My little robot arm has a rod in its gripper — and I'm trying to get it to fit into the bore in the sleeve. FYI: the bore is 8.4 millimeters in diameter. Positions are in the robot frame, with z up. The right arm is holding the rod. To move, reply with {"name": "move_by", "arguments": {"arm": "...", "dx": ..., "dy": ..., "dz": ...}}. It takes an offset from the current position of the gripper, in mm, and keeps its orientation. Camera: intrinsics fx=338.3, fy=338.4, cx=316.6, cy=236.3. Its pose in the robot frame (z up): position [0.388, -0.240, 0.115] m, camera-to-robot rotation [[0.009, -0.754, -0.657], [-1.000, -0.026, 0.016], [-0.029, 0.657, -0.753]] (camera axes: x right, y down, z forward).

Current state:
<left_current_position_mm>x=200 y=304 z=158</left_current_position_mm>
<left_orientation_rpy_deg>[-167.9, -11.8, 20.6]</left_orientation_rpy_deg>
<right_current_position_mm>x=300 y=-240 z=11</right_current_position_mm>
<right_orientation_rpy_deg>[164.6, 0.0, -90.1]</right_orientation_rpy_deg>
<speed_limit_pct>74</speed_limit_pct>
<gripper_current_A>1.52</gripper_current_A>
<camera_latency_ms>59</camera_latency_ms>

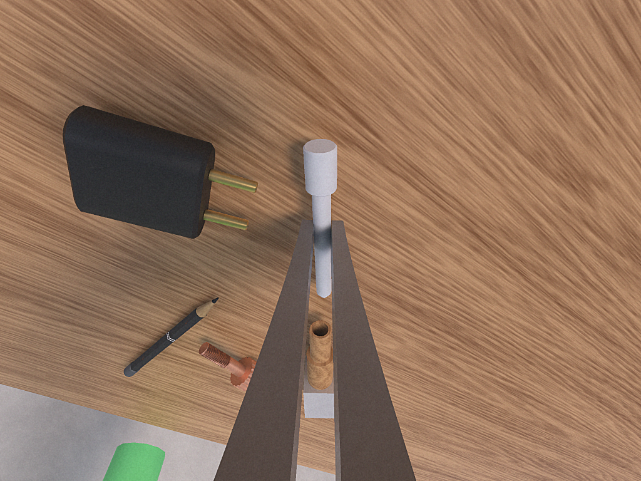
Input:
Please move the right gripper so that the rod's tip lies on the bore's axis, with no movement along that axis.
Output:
{"name": "move_by", "arguments": {"arm": "right", "dx": 0, "dy": 2, "dz": 1}}
